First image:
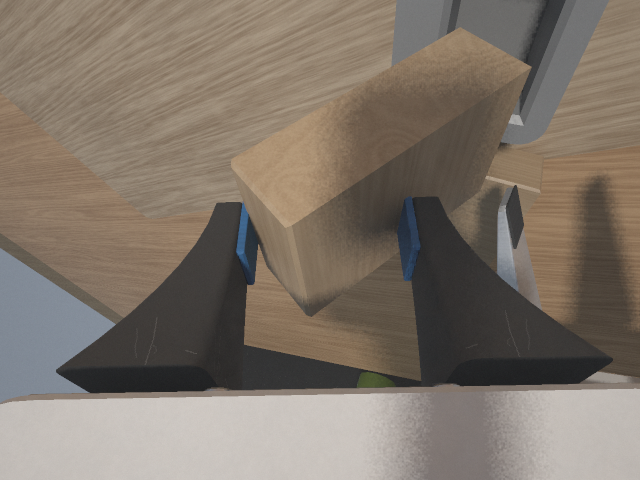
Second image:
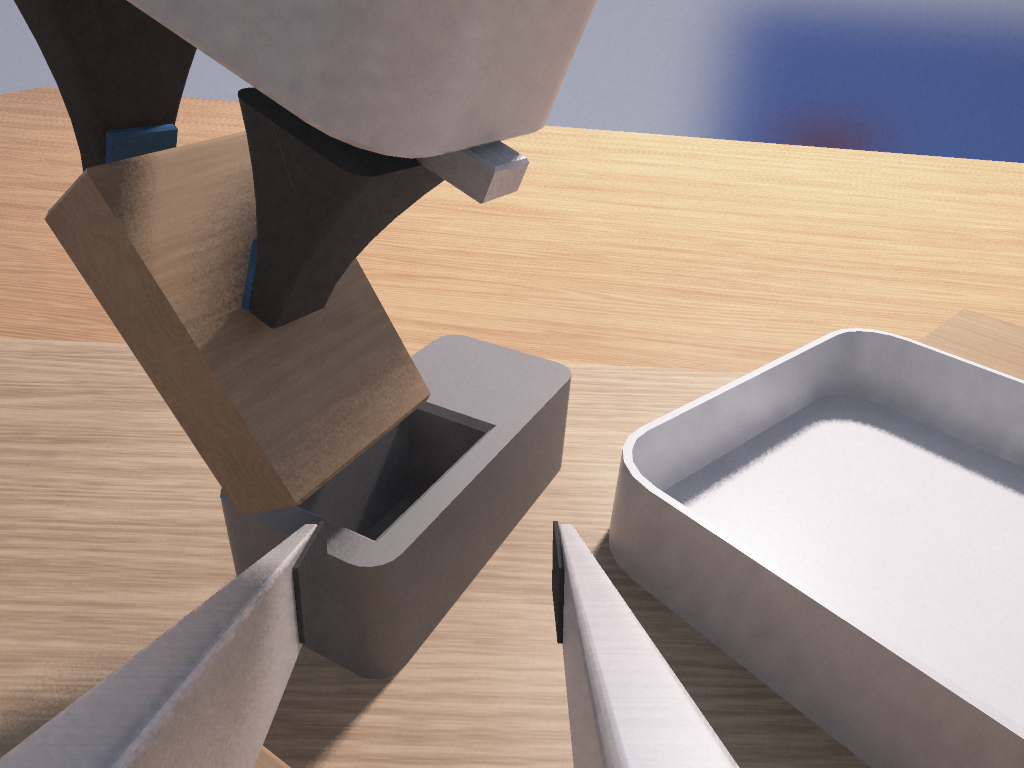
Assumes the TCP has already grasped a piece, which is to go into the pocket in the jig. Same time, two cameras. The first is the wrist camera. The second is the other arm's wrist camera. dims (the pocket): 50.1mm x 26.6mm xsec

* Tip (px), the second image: [343, 453]
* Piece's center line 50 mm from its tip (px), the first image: [337, 208]
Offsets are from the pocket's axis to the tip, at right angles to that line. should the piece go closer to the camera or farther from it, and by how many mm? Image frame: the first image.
closer to the camera, 17.7 mm
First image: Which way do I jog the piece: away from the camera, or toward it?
toward
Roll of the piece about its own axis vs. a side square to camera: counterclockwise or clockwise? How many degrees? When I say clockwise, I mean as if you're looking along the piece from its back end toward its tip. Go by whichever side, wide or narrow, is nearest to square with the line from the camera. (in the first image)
Counterclockwise, 30°
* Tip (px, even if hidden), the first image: [473, 117]
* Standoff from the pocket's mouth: 12.1 mm
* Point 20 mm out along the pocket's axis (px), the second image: [390, 390]
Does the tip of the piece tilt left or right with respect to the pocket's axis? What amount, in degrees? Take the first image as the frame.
Right, 33°
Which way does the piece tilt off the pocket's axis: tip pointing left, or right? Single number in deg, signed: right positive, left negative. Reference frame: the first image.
33
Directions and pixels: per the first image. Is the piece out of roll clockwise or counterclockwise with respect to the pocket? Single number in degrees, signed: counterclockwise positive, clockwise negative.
-2
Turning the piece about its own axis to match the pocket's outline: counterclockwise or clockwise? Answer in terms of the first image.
Counterclockwise
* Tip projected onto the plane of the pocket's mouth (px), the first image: [479, 92]
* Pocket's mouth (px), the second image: [393, 457]
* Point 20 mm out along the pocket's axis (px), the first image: [487, 78]
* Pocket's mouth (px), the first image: [497, 35]
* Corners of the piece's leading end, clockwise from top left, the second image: [247, 514], [376, 415], [427, 399], [299, 504]
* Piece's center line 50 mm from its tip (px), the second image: [223, 253]
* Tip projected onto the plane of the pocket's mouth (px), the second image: [347, 495]
